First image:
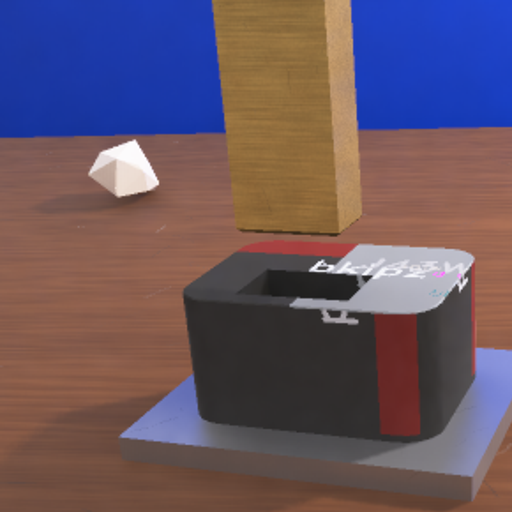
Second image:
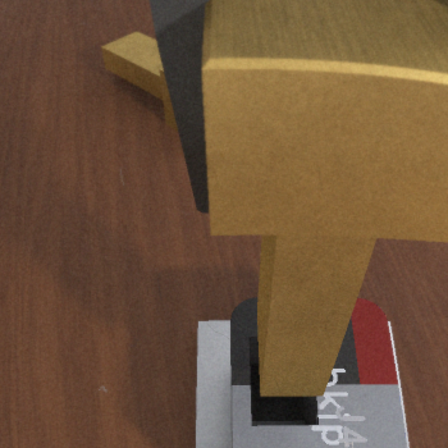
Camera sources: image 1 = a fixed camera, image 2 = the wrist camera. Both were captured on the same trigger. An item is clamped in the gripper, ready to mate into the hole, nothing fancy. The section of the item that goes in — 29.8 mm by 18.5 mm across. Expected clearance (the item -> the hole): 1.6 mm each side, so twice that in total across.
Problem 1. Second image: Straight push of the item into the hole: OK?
Yes. It's lined up and straight, so push it straight in.
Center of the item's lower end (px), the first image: (300, 226)
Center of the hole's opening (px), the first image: (305, 284)
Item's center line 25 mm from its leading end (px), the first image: (292, 133)
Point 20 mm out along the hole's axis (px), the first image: (299, 214)
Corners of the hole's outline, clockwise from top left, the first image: (235, 293), (266, 269), (373, 275), (347, 301)
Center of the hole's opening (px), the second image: (282, 379)
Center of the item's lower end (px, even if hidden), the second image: (288, 353)
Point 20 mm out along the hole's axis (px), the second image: (288, 349)
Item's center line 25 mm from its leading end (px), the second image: (297, 307)
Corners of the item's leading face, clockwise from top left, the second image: (260, 316), (311, 316), (318, 394), (264, 394)
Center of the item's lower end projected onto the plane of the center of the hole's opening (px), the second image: (284, 378)
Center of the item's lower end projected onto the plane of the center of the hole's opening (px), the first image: (304, 283)
